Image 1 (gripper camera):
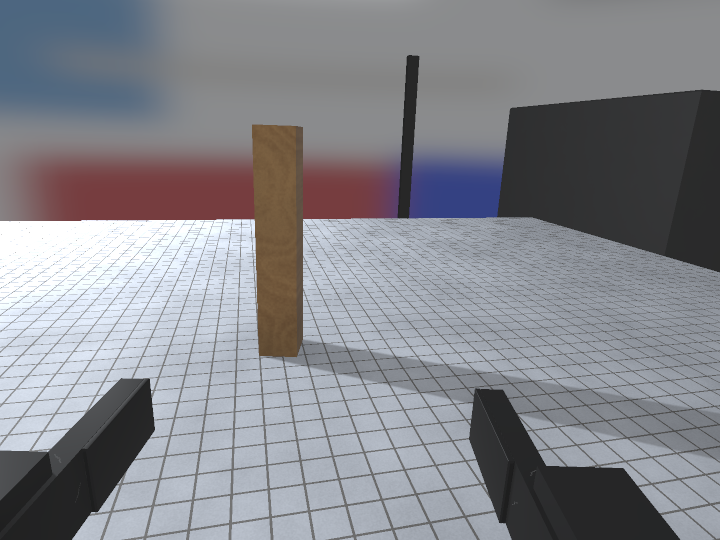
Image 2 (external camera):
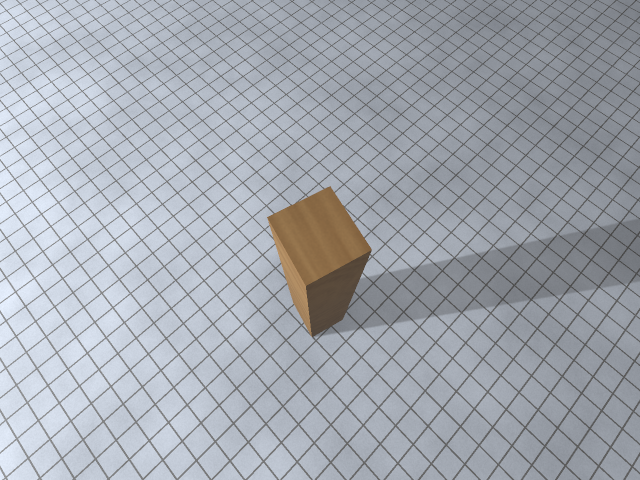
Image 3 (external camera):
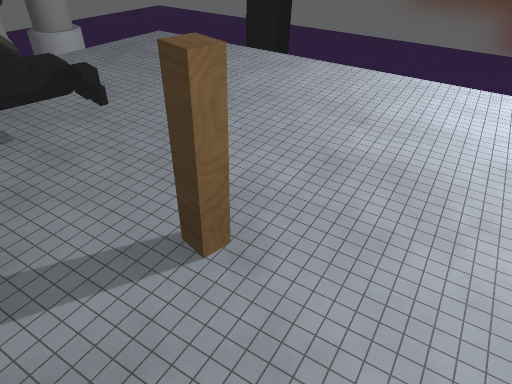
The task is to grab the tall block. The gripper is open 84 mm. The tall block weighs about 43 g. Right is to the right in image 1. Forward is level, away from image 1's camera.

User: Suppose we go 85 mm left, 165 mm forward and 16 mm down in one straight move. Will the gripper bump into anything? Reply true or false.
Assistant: true
